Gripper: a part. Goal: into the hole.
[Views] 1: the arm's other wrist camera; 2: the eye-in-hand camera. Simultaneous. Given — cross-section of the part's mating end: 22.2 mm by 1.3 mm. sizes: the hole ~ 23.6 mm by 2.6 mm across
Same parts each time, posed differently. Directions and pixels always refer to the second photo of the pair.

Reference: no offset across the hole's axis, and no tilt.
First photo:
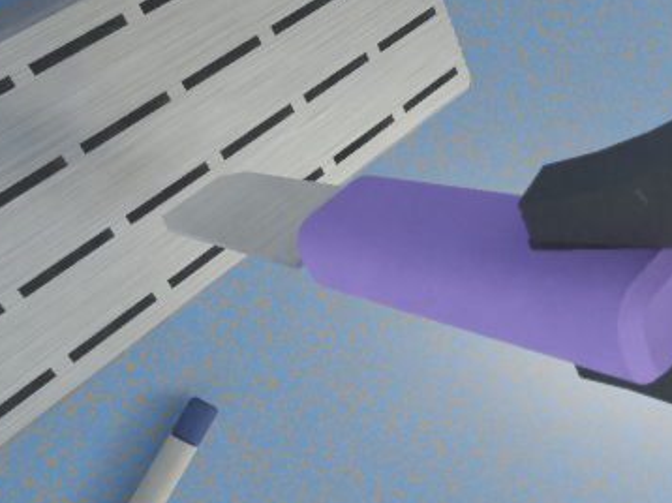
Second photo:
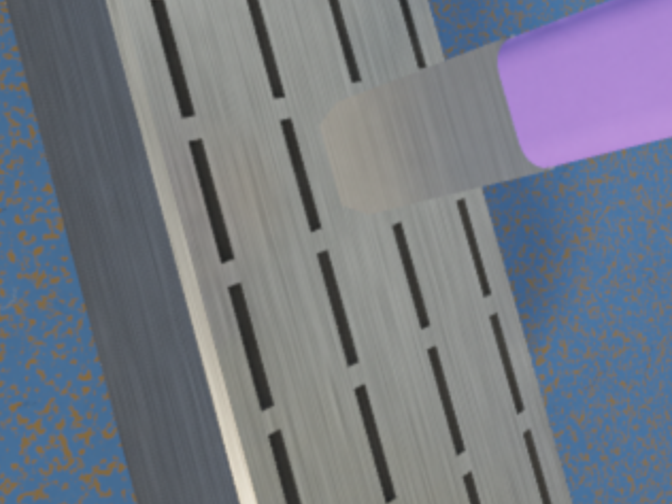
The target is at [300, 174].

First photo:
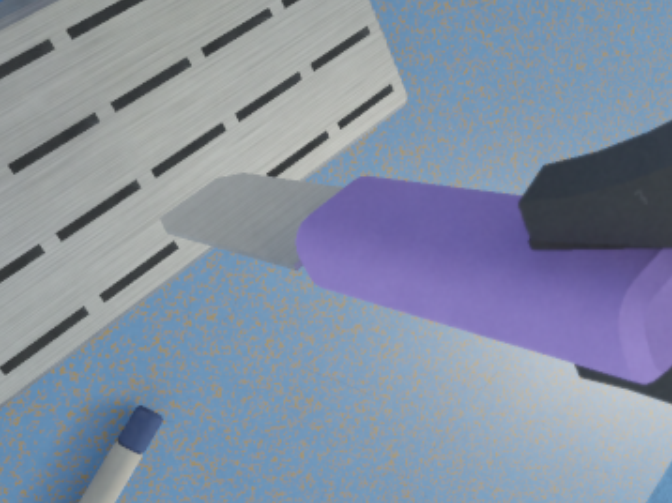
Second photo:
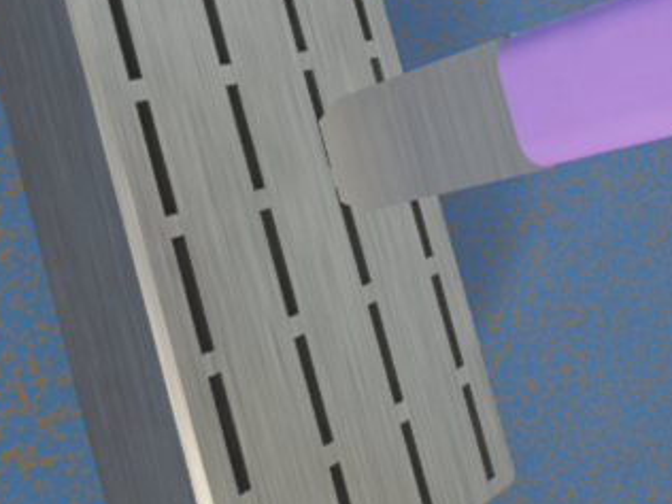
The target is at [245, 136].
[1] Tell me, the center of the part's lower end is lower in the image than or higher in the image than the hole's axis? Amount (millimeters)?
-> lower, 10.5 mm
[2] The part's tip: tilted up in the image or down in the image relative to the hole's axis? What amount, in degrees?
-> 0 degrees
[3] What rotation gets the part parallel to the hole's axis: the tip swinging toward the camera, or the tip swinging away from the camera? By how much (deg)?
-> 0 degrees
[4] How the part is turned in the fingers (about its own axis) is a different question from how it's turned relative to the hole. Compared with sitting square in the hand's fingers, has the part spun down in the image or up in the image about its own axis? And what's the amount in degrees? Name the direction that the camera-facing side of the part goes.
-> 0 degrees
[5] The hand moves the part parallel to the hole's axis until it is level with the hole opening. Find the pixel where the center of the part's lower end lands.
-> [256, 184]

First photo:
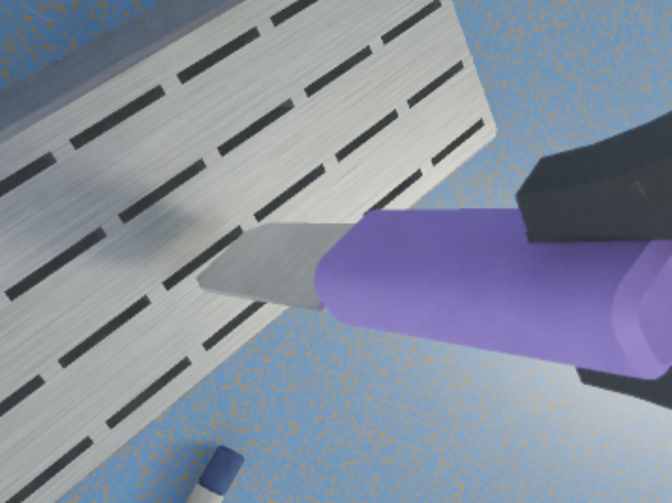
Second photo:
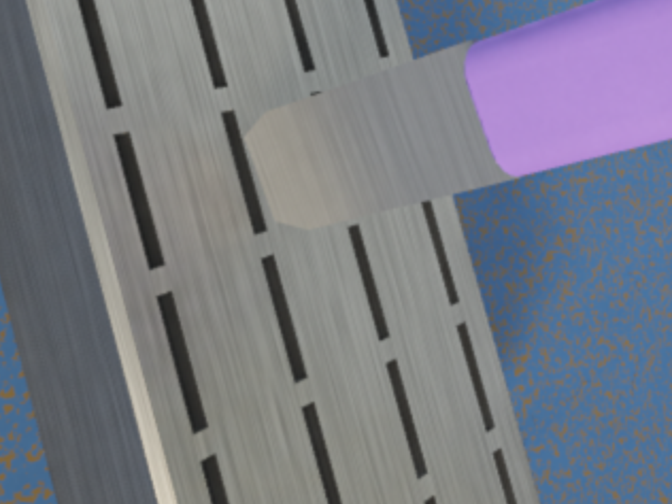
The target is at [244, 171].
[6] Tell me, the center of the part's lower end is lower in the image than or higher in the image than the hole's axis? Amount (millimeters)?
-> lower, 2.2 mm
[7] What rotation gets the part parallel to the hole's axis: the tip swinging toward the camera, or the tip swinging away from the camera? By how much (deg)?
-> away, 8 degrees
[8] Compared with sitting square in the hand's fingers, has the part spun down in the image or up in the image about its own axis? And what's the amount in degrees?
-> down, 6 degrees
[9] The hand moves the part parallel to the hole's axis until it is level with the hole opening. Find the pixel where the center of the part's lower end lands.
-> [247, 183]

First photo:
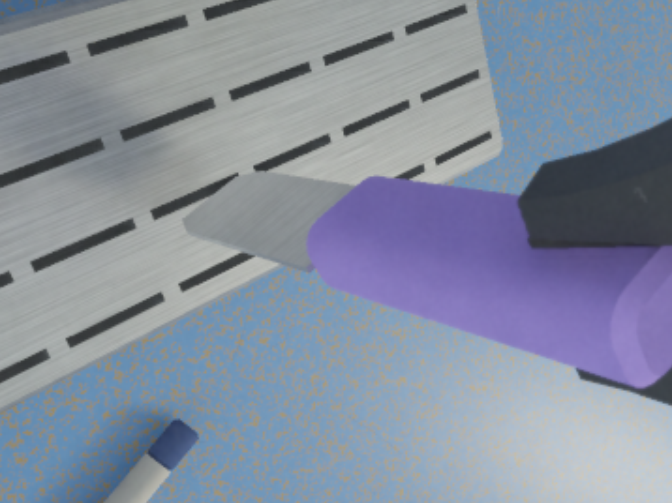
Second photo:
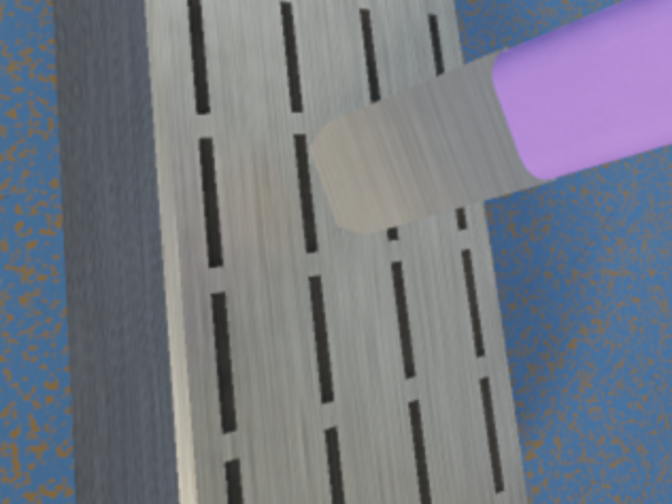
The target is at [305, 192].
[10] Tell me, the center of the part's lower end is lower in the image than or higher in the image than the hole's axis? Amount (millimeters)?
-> 0.0 mm
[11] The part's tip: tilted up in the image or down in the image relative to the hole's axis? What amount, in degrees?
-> down, 1 degree
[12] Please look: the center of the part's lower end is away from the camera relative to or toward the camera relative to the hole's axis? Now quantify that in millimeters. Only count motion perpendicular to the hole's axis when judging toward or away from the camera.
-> 0.0 mm
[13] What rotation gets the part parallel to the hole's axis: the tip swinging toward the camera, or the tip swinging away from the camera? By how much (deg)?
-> away, 1 degree
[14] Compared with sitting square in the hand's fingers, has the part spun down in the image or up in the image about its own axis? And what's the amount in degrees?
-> down, 4 degrees
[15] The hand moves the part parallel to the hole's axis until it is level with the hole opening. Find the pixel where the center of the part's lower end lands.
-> [306, 192]
